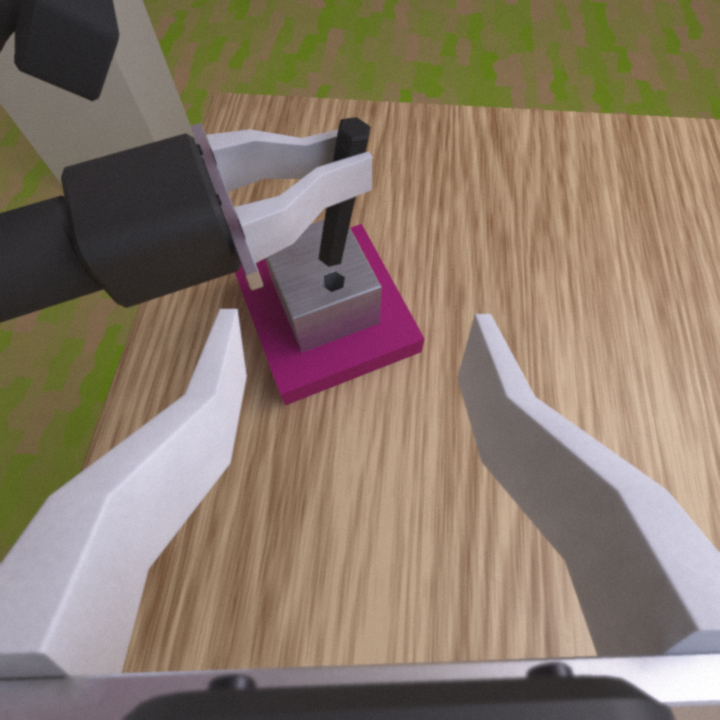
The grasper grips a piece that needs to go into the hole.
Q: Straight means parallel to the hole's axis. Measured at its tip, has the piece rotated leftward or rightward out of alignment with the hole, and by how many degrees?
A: Leftward, 11°
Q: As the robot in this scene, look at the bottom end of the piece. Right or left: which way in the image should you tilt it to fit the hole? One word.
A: right
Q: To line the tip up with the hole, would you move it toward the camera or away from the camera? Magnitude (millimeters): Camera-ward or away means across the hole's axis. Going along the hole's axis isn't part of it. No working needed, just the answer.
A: 1 mm toward
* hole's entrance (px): (333, 281)
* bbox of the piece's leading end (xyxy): [320, 249, 340, 266]
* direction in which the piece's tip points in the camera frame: [-0.17, 0.44, 0.88]
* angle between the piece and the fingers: 100 degrees
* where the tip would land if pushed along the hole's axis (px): (333, 280)
